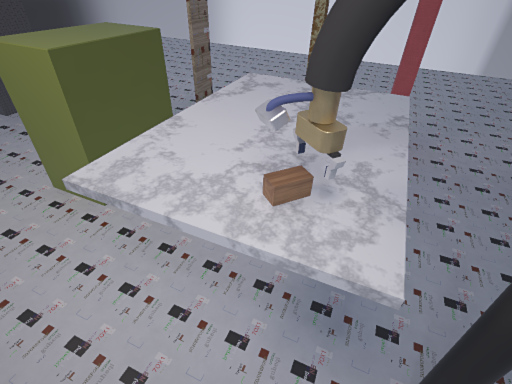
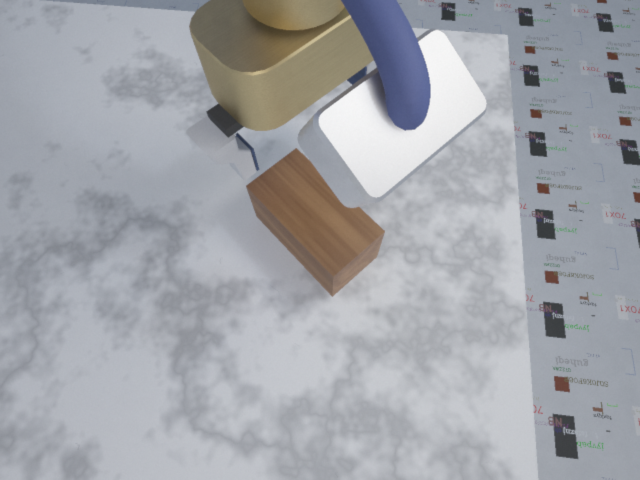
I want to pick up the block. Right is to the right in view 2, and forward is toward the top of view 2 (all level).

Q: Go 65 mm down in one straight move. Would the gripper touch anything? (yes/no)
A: yes
